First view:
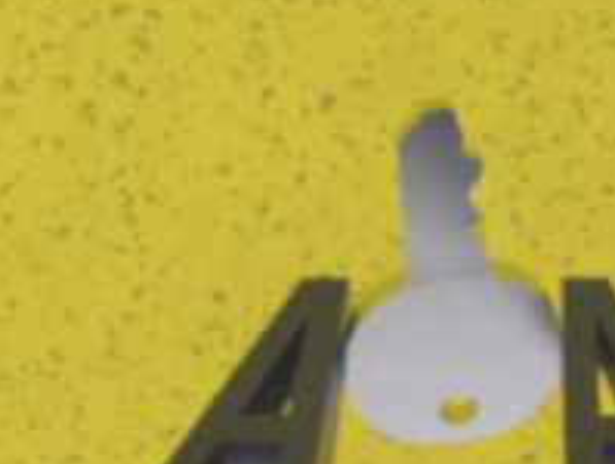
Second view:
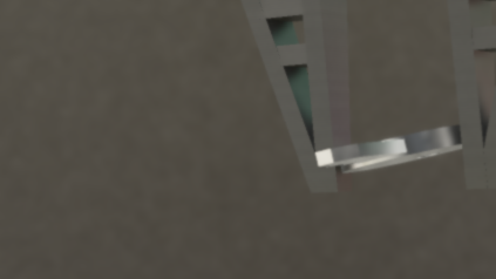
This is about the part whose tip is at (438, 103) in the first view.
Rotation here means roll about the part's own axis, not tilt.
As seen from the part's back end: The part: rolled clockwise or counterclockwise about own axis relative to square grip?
Clockwise

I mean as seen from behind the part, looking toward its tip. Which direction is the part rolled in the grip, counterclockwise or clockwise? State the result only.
Clockwise
